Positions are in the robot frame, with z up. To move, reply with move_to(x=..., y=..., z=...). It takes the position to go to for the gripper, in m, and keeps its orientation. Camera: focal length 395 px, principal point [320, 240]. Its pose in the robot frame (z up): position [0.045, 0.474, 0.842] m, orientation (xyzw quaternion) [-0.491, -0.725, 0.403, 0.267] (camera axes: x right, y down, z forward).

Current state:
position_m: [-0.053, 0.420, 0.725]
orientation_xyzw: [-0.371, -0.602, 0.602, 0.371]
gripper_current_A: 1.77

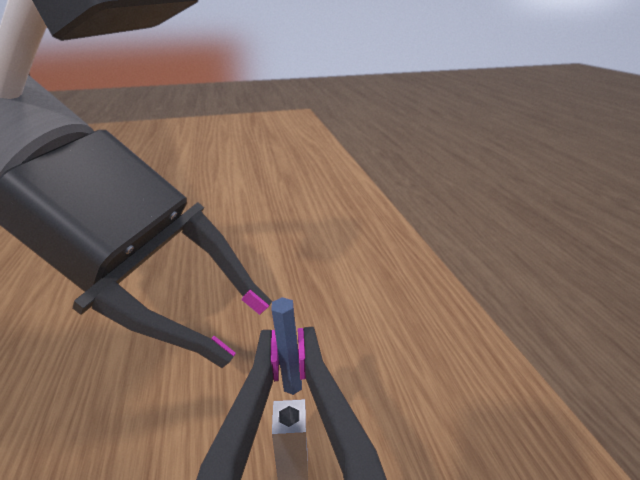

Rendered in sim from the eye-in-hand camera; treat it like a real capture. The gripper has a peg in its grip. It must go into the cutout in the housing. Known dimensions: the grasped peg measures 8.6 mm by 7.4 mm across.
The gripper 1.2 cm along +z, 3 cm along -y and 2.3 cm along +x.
move_to(x=-0.030, y=0.390, z=0.737)

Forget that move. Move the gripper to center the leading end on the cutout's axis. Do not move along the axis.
move_to(x=-0.049, y=0.419, z=0.725)
